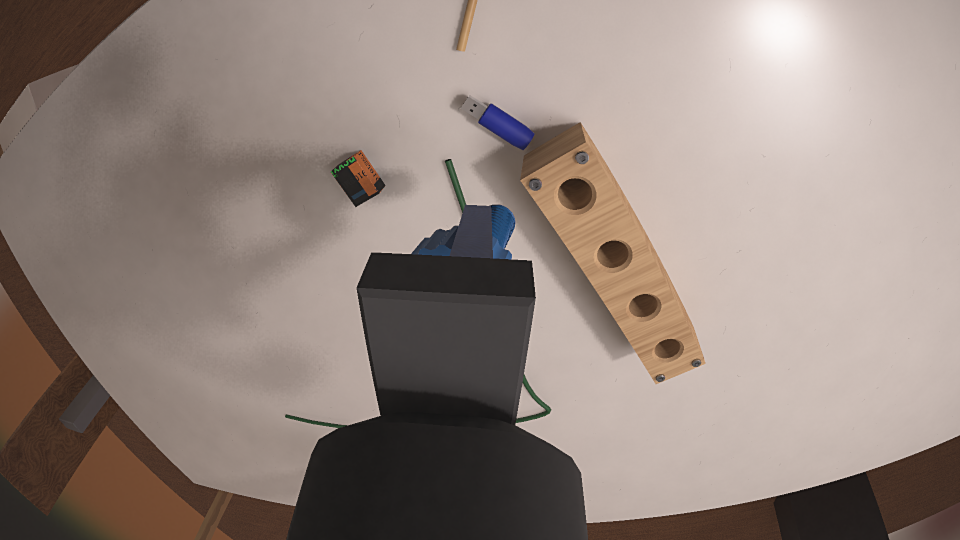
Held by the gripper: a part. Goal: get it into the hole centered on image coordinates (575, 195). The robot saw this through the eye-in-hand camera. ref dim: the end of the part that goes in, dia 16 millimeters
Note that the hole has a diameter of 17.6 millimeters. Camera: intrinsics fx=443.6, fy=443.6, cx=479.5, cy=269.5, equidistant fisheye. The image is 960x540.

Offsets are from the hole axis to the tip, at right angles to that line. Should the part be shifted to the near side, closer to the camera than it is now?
No
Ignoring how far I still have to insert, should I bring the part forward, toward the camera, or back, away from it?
I should bring it back.
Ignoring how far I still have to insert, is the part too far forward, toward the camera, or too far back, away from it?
It's too far forward.
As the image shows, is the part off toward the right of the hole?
No
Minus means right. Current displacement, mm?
35.2 mm
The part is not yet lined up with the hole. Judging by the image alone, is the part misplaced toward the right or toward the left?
Toward the left
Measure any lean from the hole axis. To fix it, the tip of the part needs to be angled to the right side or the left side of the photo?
It needs to be angled to the left side.
